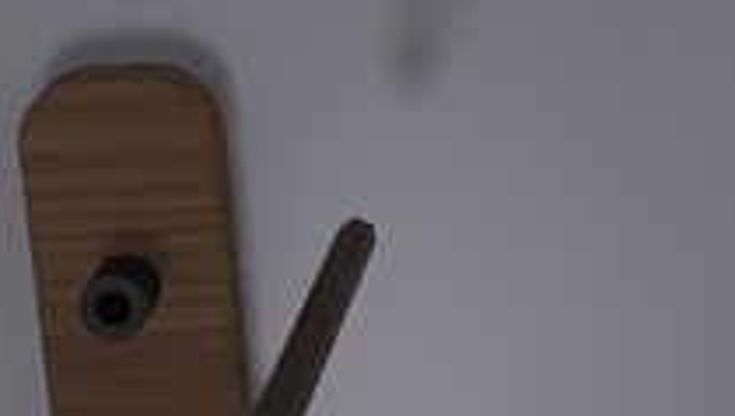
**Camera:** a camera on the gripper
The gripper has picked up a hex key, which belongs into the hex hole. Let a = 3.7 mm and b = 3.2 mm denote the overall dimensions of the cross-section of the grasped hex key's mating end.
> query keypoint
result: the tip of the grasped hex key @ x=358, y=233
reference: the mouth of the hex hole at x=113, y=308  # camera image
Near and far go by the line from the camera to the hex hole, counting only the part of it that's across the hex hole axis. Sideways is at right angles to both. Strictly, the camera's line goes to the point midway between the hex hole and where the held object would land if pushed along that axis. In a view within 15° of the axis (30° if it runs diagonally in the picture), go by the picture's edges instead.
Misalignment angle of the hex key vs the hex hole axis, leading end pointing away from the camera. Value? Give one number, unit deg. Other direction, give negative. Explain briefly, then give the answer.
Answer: Leading end at x=358, y=233
30 mm back along its center line: x=288, y=393
If it were straight, that would be at x=301, y=379
The difference has a component of 18.6 px further from the camera
At about 11.84 px/mm, that's 18.6 / 11.84 = 1.6 mm
Its back end leans asin(1.6 / 30) = 3° that way, so its leading end points nearer to the camera
Answer: -3
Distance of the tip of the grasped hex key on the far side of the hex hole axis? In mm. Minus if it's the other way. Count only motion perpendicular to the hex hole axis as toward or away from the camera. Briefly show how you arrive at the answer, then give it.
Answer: Leading end at x=358, y=233, hex hole at x=113, y=308
Gap along the axis ≈ 6.2 mm
Pushed straight in, it lands at x=367, y=209
Its miss has a component of 201.3 px nearer to the camera
Scale that way ≈ 9.66 px/mm
Offset = 201.3 / 9.66 = 20.8 mm
Answer: -20.8
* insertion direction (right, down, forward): [-0.01, -0.25, 0.97]
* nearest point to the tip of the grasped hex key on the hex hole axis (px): x=95, y=335
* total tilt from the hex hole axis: 3 degrees
